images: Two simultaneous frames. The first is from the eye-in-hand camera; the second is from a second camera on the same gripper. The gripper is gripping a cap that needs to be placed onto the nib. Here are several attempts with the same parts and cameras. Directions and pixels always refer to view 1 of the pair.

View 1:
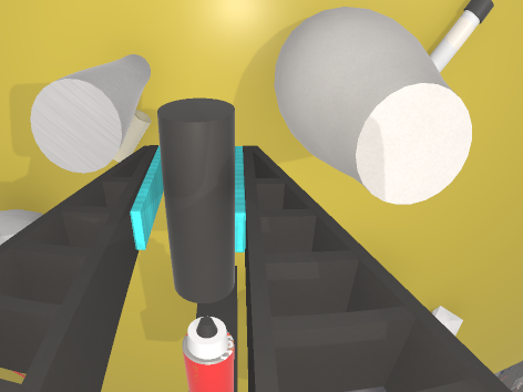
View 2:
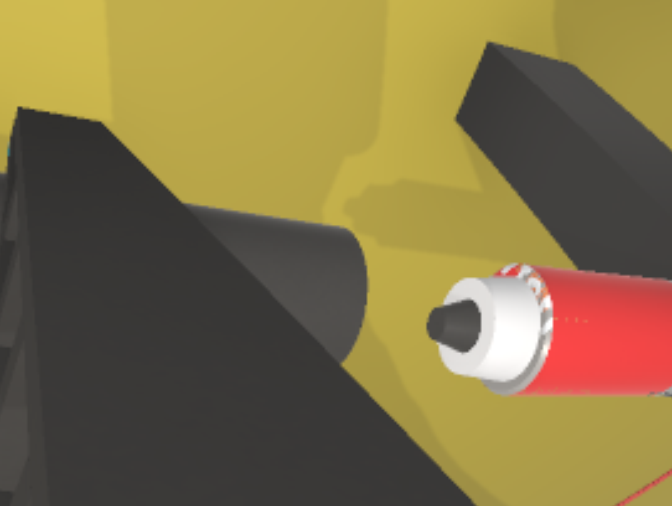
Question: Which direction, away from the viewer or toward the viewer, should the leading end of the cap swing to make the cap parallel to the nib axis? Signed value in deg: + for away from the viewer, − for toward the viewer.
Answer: 0
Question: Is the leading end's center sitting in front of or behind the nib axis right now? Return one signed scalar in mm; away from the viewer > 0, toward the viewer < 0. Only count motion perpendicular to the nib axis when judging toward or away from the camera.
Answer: 2.9
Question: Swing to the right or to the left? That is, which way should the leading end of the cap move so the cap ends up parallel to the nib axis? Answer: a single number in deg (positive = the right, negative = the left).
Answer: 0
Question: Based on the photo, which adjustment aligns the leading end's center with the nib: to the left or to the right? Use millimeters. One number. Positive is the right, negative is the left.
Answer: -0.2
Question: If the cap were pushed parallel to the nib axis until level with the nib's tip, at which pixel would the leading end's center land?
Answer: (206, 314)

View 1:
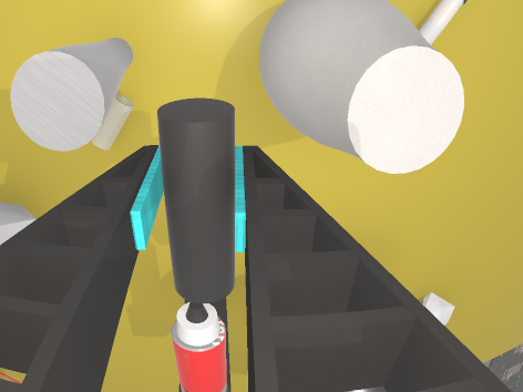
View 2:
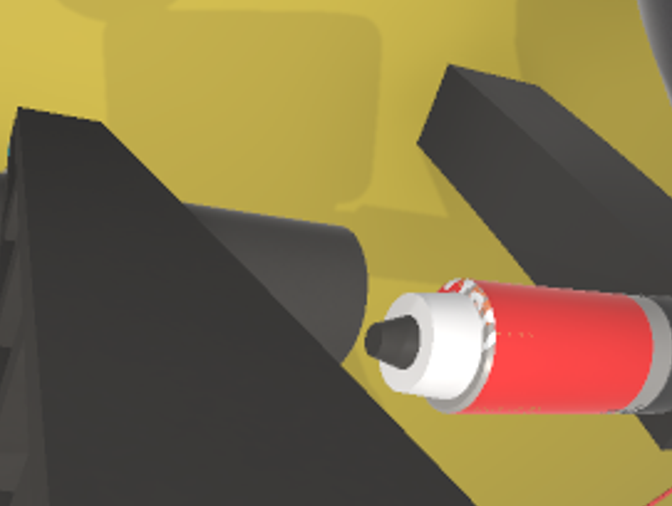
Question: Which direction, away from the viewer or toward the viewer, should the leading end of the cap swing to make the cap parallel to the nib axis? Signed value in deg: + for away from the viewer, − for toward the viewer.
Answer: 0
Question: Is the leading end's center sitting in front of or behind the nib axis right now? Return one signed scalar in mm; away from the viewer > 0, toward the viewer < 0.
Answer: 3.5
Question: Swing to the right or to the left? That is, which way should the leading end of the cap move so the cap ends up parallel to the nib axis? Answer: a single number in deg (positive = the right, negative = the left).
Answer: 0
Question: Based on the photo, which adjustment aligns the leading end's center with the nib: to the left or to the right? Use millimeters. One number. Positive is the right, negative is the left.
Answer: -3.1
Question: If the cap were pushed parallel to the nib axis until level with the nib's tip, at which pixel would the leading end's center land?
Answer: (205, 296)

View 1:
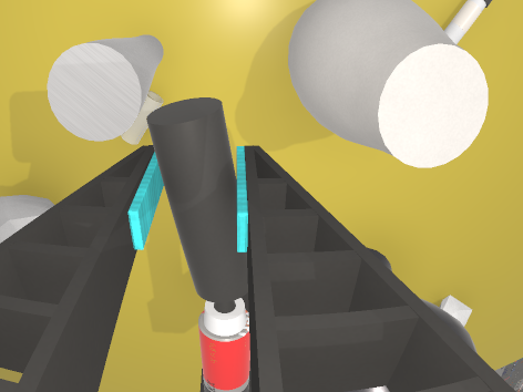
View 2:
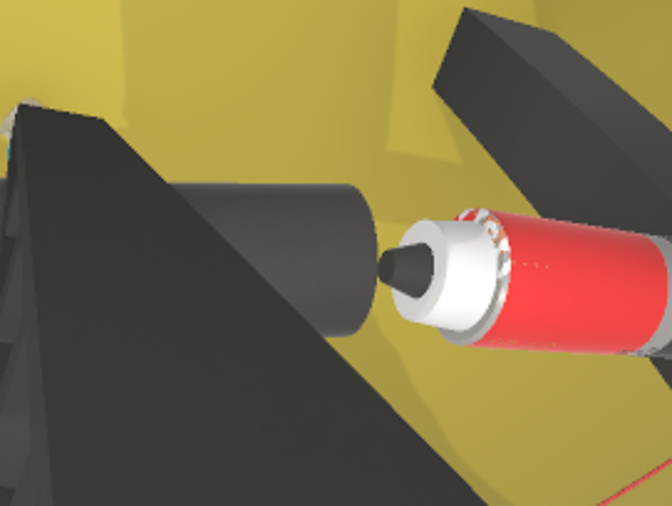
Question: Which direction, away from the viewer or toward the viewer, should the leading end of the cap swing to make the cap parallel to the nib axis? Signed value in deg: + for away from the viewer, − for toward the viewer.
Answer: 0
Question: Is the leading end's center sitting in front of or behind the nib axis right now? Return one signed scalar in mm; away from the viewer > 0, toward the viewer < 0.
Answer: -0.1
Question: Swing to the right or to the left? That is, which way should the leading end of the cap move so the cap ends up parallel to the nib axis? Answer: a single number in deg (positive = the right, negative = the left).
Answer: -10
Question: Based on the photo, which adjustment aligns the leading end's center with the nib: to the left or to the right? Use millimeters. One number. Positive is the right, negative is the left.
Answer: -0.2
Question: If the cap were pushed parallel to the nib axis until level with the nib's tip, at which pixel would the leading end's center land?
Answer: (225, 295)

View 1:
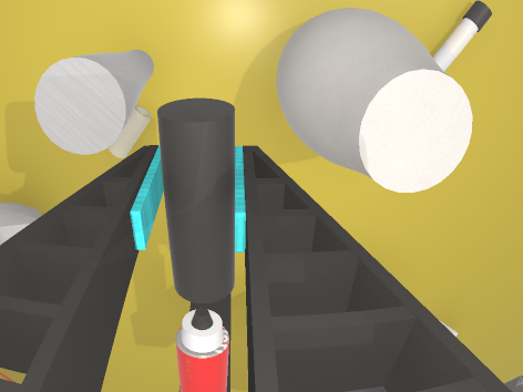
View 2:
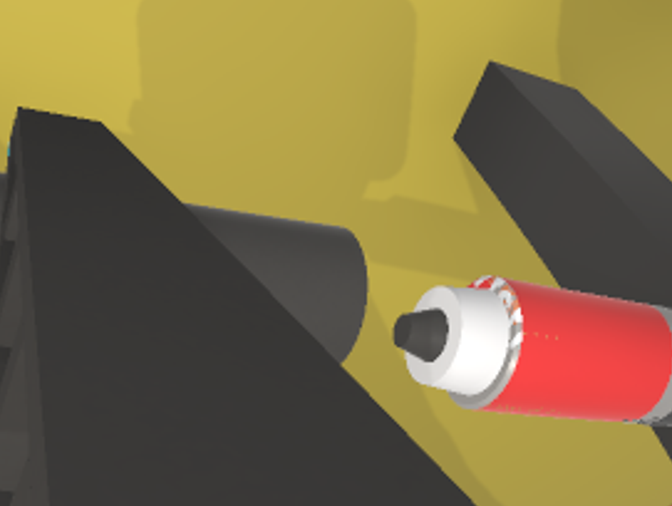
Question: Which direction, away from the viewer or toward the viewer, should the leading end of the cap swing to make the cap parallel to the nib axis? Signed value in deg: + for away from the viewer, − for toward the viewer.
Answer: -3
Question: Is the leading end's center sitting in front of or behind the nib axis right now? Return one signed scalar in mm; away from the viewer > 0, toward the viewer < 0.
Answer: 2.9
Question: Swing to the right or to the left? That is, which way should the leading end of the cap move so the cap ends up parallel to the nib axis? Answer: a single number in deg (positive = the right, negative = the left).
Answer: -2
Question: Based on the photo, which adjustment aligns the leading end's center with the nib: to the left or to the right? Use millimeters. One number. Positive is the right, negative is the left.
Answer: -0.8
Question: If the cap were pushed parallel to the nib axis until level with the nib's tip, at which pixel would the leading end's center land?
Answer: (204, 305)

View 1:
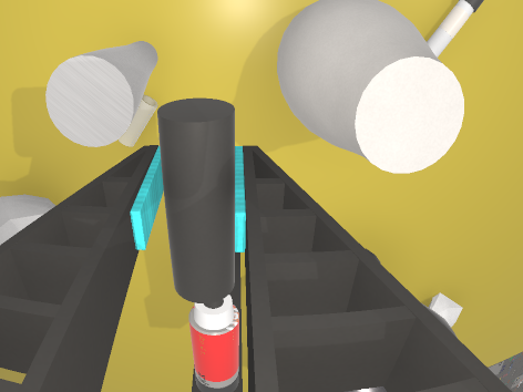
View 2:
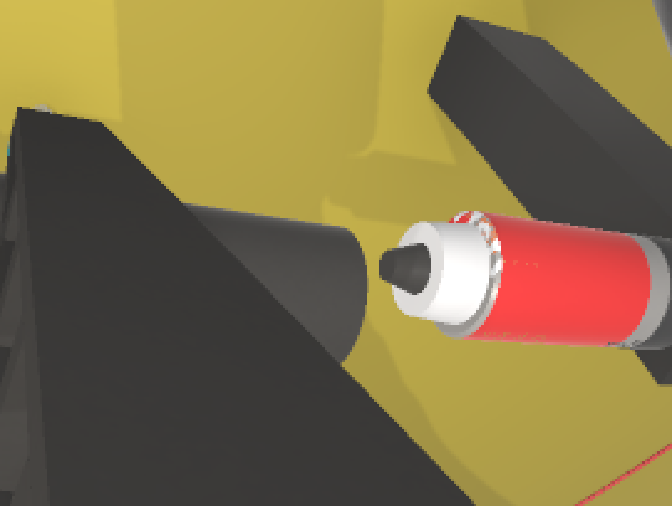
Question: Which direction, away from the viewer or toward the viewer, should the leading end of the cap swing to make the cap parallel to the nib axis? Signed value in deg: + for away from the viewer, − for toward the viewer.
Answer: 0
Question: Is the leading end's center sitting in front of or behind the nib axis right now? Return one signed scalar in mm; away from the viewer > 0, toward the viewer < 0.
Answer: -6.1
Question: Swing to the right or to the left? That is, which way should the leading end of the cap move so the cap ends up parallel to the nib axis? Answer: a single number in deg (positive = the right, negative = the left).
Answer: 0
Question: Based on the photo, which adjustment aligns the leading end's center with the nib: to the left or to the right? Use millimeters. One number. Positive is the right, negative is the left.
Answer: 2.6
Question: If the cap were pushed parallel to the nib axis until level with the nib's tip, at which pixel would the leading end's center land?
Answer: (205, 304)
